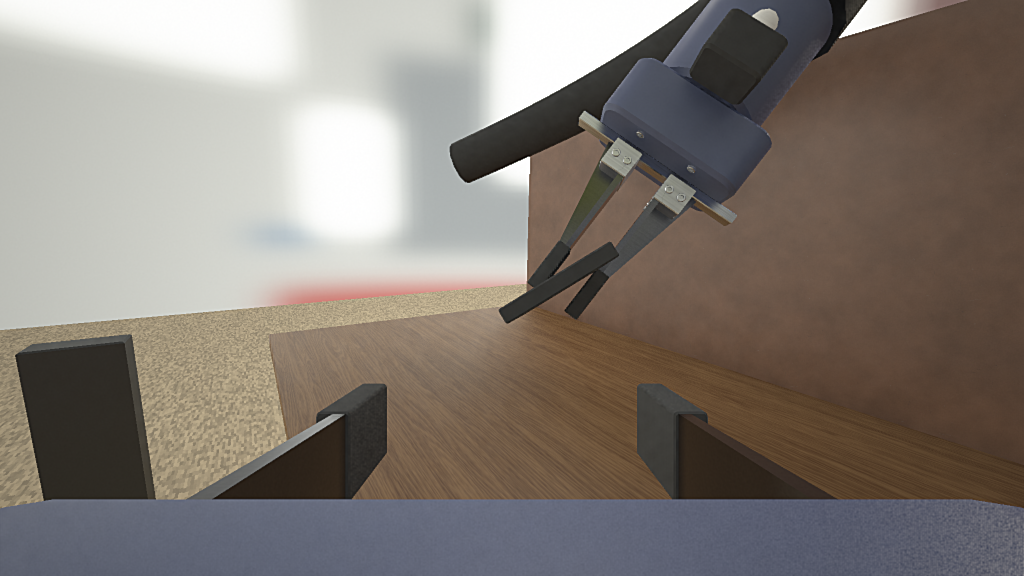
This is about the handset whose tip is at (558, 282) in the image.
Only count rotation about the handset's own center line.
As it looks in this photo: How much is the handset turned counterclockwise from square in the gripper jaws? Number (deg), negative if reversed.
-21
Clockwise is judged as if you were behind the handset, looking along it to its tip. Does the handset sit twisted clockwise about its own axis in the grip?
No
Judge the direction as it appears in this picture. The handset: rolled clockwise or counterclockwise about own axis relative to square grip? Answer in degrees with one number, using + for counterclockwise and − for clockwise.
-21
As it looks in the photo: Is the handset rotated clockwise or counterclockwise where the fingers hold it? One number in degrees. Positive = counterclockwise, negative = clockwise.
-21
